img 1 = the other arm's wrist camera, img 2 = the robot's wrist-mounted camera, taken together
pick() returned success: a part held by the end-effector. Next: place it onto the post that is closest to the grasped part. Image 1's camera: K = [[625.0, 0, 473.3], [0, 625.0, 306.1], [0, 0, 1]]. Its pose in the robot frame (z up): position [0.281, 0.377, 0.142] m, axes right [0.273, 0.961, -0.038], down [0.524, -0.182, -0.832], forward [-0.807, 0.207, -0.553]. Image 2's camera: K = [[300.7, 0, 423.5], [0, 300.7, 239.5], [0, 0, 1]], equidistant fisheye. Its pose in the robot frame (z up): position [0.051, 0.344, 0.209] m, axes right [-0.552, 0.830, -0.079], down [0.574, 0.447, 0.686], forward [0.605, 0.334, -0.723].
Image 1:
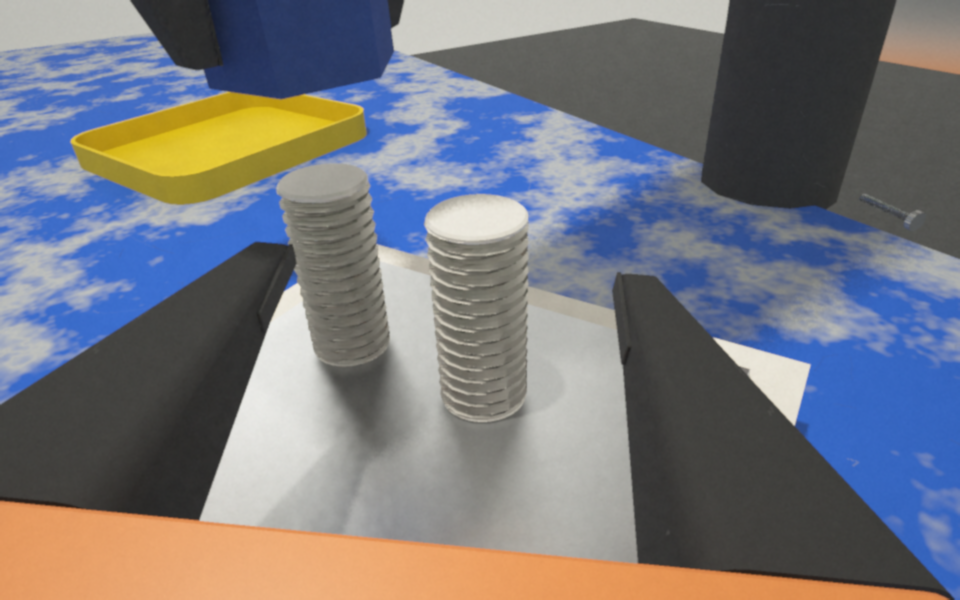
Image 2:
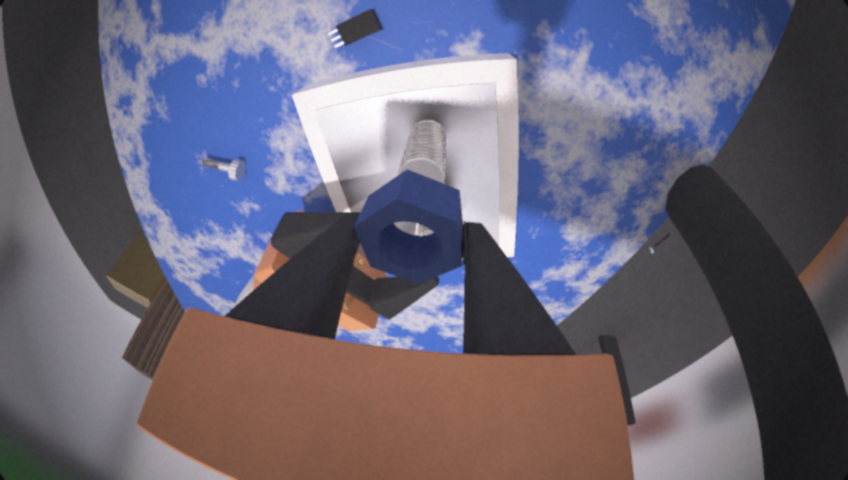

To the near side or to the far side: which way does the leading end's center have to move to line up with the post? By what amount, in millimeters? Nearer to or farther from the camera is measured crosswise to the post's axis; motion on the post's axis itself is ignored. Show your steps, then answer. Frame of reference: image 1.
Image 1: leading end at (306, 70), post at (322, 178)
Image 2: leading end at (417, 213), post at (420, 178)
Let g be the gap along the axis, d the offset away from image 1's camera, and s the offset to the right in image 1
s ≈ 1.0 mm
In image 1 it looks 24.9 mm out along the axis: 0.93 g + 0.36 d = 24.9
In image 2 it looks 14.9 mm out along the axis: 0.53 g - 0.76 d + 0.37 s = 14.9
Solving: g = 26.9 mm, d = -0.4 mm
So: far side, 0.4 mm

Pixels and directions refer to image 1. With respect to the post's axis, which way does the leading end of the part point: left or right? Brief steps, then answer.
Leading end at (306, 70)
10 mm back along its center line: (296, 24)
If it were straight, that would be at (298, 23)
The difference has a component of 1.8 px left
At about 4.57 px/mm, that's 1.8 / 4.57 = 0.4 mm
Its back end leans asin(0.4 / 10) = 2° that way, so its leading end points right
So: right

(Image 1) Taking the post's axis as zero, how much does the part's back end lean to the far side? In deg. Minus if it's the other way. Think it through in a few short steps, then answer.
If it were straight, the part would be seen about 78° from end-on
It's seen about 77° from end-on
Its back end leans 78 - 77 = 1° to the near side, so its leading end points to the far side
So: -1
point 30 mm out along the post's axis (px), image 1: (299, 55)
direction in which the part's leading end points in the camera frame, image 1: [0.07, 0.81, 0.58]
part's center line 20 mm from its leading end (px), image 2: (409, 246)
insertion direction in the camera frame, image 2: [0.08, -0.69, 0.72]
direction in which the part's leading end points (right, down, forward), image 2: [0.12, -0.68, 0.72]
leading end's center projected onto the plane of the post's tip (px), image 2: (422, 180)
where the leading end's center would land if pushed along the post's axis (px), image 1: (326, 178)
